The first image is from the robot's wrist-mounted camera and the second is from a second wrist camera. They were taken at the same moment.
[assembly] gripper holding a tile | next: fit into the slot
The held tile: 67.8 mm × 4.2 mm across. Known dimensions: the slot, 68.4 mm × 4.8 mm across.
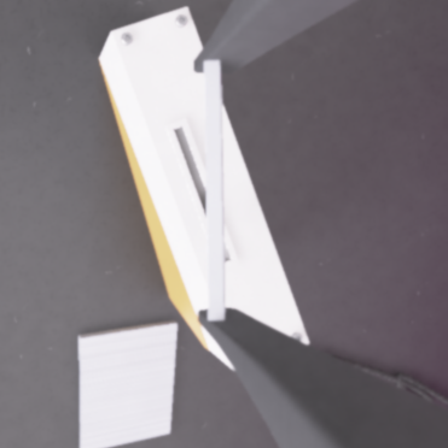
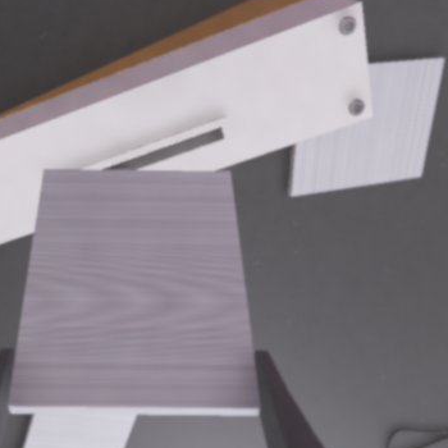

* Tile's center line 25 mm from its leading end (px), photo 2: (136, 222)
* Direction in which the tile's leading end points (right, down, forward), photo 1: [0.16, -0.01, 0.99]
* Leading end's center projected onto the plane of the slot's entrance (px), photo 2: (137, 158)
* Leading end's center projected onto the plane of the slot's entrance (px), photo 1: (206, 193)
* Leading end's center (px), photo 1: (219, 193)
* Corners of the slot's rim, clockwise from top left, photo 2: (56, 185), (221, 126), (224, 138), (61, 196)
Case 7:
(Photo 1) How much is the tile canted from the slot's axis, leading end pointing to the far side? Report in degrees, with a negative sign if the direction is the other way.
20.4
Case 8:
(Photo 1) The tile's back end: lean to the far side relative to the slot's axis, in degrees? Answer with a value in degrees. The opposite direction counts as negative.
-20.4
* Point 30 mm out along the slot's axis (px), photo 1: (225, 194)
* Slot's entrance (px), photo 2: (138, 162)
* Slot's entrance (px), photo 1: (203, 195)
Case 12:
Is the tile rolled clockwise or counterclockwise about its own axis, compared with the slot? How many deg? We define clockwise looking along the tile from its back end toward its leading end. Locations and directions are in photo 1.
Clockwise, 20.0°
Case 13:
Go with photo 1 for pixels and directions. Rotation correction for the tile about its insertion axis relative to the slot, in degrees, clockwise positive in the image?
-20.0
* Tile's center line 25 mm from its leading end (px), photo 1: (218, 192)
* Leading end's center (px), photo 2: (137, 174)
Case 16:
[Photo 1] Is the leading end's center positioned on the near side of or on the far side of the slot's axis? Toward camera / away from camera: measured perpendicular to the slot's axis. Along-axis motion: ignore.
Far side
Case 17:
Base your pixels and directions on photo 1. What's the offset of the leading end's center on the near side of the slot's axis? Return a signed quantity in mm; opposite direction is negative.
-1
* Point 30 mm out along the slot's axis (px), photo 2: (138, 189)
